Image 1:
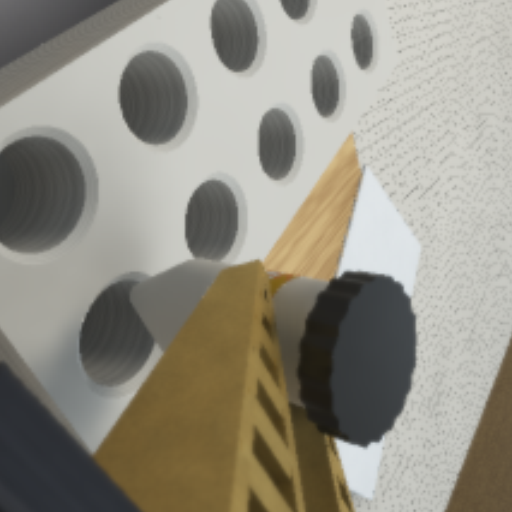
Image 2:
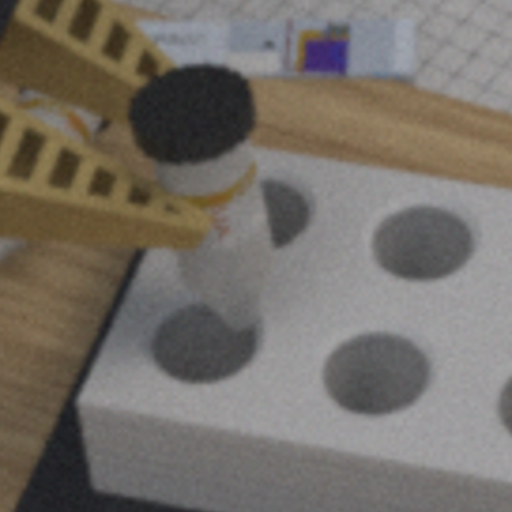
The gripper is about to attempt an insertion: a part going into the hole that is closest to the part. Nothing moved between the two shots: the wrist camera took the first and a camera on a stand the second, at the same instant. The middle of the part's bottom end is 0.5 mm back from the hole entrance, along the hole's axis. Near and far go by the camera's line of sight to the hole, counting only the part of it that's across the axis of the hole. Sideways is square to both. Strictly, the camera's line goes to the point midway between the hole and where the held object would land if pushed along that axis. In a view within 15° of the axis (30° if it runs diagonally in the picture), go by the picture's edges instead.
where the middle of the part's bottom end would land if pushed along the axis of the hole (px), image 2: (241, 324)

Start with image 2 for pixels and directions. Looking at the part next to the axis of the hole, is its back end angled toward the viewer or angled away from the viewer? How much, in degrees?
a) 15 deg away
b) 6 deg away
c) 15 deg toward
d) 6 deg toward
b

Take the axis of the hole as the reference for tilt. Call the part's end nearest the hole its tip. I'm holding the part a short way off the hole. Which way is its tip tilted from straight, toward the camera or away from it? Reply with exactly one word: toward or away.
toward
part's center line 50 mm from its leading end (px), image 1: (310, 340)

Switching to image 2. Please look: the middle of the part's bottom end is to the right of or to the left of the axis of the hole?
right

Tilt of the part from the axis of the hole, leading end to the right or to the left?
right

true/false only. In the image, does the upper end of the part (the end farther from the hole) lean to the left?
true
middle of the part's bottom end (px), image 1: (139, 294)
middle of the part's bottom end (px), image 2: (241, 322)
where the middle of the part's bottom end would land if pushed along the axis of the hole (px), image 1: (137, 294)
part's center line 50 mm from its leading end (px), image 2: (201, 152)

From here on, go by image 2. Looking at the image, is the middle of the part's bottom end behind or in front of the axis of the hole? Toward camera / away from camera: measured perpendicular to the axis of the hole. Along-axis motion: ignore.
behind

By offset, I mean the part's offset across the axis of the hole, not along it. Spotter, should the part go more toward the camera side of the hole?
Yes
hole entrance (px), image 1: (127, 333)
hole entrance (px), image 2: (203, 336)

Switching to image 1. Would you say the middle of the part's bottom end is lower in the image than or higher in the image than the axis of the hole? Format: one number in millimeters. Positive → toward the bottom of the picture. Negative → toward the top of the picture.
-9

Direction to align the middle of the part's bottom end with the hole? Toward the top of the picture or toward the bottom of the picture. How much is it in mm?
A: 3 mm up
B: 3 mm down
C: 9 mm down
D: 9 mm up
C
